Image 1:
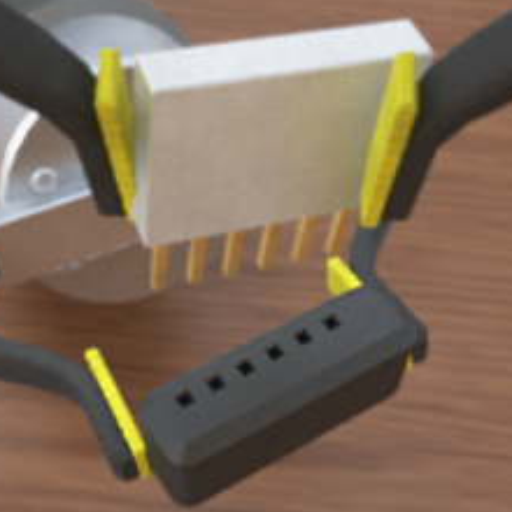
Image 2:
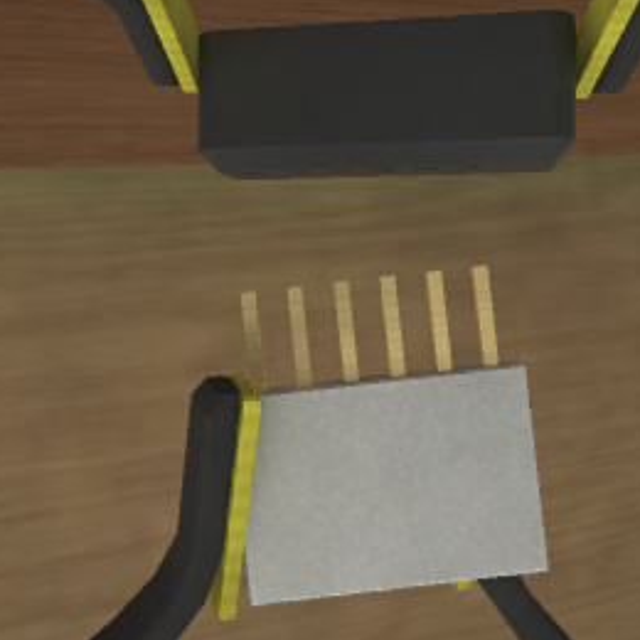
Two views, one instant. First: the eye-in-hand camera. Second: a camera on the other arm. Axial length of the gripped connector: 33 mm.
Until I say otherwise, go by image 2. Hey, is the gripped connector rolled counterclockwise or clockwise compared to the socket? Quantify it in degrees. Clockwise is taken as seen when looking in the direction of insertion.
Clockwise, 12 degrees
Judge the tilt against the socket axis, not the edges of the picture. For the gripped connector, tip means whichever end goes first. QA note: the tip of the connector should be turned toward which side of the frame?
Right
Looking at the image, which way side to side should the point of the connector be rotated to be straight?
Right
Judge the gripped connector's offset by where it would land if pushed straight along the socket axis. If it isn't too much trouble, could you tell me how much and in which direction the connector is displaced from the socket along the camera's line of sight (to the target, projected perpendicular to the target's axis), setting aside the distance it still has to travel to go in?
6.5 mm toward the camera
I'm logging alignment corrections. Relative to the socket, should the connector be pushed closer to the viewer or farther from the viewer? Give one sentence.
It should be pushed farther from the viewer.
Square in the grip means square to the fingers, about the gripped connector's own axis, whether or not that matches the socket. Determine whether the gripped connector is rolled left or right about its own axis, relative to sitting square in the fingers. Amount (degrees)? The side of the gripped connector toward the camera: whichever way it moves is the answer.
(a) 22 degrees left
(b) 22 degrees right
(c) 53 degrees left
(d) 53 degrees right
a
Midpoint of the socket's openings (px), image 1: (260, 359)
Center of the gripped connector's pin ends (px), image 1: (247, 268)
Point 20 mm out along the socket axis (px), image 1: (268, 268)
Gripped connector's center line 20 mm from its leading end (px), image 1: (270, 150)
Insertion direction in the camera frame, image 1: [0.01, 0.51, 0.86]
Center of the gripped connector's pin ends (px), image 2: (363, 279)
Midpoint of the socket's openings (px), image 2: (360, 170)
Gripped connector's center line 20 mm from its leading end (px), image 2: (384, 462)
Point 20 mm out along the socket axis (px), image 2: (361, 341)
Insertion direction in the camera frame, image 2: [0.00, -1.00, 0.02]
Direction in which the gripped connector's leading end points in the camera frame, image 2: [-0.11, -0.99, 0.02]
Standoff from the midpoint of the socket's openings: 12.8 mm
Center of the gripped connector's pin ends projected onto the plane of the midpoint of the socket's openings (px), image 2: (363, 162)
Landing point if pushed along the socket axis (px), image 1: (244, 325)
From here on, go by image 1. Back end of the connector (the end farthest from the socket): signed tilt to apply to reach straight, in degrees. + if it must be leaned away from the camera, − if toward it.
-2°
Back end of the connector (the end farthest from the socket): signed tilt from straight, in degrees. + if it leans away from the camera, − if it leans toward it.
2°
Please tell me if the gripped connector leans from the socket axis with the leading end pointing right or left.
Left
